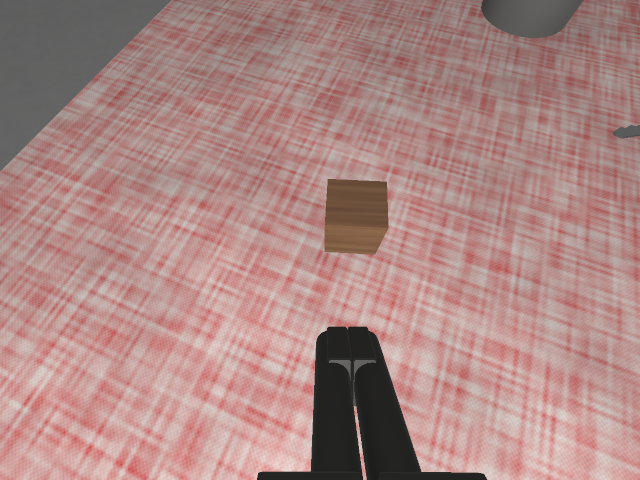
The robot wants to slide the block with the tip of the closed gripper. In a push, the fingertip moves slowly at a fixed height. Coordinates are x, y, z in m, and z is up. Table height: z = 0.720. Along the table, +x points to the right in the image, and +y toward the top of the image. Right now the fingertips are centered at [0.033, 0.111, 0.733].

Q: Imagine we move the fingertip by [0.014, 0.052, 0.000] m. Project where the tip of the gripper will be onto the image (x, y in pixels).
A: [371, 236]

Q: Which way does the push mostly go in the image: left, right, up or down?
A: up

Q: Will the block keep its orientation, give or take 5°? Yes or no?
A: No
